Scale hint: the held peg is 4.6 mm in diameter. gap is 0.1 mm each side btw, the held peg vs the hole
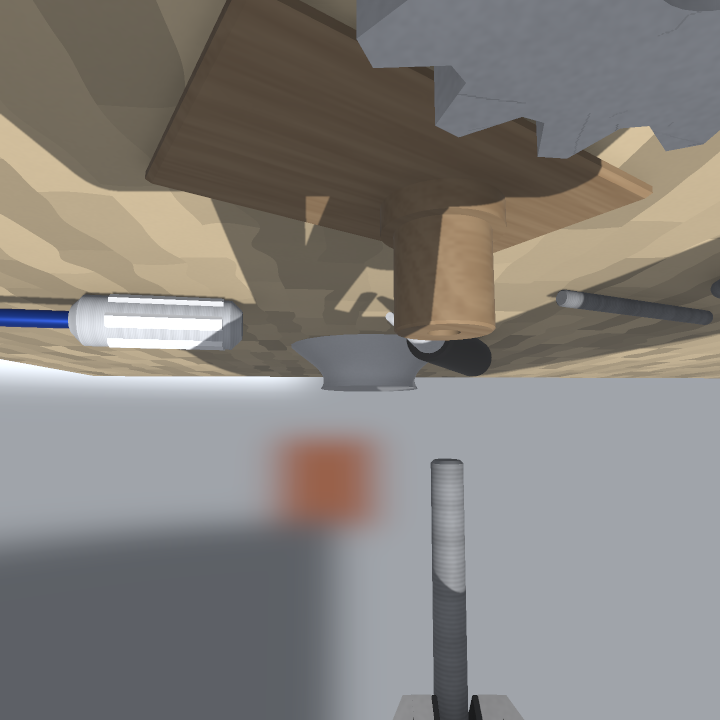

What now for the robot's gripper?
It's lined up and straight, so push it straight in.
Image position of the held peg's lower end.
(446, 459)
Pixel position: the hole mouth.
(444, 332)
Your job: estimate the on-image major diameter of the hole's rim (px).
33 px
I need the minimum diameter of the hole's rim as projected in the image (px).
6 px
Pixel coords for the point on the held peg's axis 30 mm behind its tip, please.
(450, 680)
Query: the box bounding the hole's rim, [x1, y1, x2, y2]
[427, 329, 460, 335]
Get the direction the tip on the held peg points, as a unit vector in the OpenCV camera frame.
[0.00, -0.99, 0.10]
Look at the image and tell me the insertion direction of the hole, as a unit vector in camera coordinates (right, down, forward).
[0.00, -0.99, 0.12]
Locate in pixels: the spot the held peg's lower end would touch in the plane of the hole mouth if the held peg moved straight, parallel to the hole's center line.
(444, 332)
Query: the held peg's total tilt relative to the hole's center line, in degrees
1°
